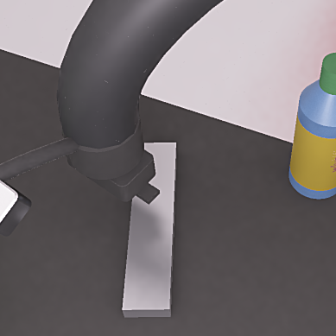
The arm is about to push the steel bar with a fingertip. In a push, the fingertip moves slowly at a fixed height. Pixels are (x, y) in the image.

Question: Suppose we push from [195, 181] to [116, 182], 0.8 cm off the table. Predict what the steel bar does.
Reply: It slides, and turns counterclockwise by about 35° (seen from above).
